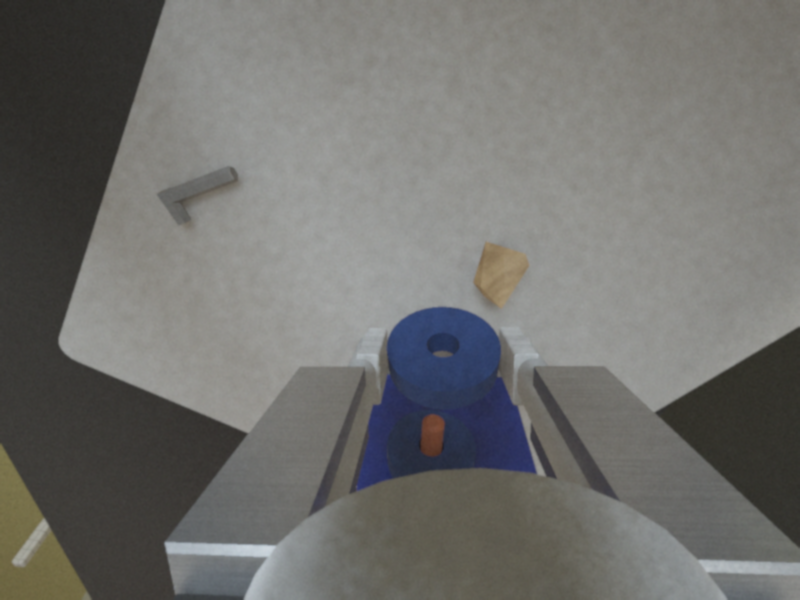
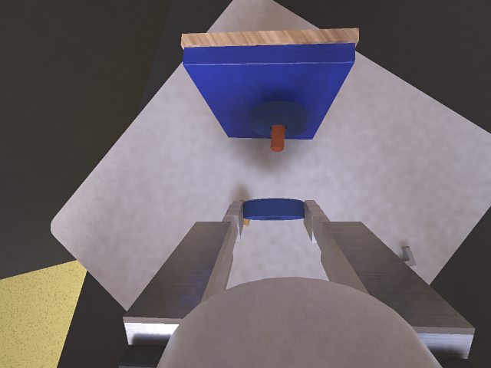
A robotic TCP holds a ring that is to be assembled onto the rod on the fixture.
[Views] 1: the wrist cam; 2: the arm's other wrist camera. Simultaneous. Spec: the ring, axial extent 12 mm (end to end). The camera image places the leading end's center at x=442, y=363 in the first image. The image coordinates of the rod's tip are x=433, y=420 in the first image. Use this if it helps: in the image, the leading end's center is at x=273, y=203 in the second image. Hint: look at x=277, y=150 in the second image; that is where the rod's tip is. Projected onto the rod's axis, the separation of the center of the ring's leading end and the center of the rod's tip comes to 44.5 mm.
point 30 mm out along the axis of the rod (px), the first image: x=437, y=379
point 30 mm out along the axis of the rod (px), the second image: x=275, y=186
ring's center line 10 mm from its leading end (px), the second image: x=273, y=215
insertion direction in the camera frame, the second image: [0.06, -0.99, 0.10]
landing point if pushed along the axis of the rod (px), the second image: x=275, y=149
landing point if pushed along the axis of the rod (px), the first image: x=436, y=427
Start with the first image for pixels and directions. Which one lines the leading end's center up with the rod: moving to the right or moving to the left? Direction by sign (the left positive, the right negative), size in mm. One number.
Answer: 1.5
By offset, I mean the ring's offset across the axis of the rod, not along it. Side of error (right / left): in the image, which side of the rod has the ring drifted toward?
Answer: Right
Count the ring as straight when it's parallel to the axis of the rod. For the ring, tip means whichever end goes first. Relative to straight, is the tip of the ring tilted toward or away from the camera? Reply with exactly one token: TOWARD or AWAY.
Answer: AWAY
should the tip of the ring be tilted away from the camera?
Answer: no
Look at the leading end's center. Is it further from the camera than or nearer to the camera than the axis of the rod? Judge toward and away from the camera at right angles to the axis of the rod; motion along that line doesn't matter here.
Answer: nearer
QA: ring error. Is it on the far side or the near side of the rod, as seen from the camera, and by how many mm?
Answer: Near side, 3.8 mm
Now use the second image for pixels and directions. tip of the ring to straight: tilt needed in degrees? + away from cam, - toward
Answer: -7°
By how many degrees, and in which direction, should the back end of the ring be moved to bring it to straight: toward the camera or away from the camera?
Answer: 7°, away from the camera
